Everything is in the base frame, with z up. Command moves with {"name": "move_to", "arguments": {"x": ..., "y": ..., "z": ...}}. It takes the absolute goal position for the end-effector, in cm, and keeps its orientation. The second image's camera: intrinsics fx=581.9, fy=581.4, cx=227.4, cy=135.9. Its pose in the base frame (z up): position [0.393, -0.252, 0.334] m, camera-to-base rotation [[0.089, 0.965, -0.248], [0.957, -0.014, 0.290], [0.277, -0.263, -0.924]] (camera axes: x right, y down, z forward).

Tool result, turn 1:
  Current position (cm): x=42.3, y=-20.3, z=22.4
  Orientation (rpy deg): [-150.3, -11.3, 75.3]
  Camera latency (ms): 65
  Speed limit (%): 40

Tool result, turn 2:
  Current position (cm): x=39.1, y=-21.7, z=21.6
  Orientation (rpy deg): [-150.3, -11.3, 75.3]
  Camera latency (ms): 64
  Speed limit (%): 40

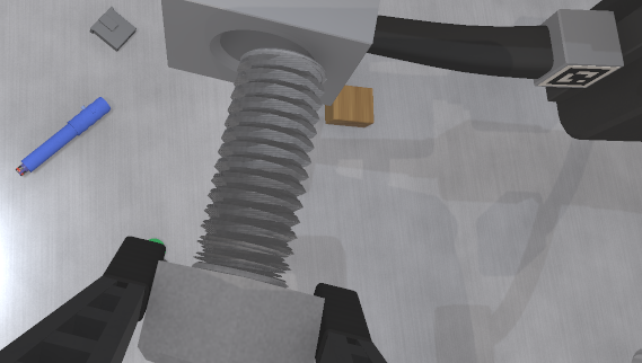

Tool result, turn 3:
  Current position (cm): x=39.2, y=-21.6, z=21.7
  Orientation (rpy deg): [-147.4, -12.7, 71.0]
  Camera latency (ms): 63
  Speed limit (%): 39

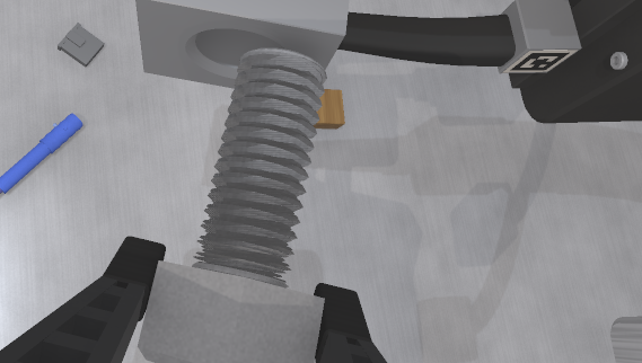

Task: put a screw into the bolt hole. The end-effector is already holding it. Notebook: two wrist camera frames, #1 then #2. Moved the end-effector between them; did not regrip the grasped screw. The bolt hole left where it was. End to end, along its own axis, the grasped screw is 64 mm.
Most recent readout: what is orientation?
[-147.4, -12.7, 71.0]
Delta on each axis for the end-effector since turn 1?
x=-3.1, y=-1.3, z=-0.7
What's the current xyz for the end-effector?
x=39.2, y=-21.6, z=21.7
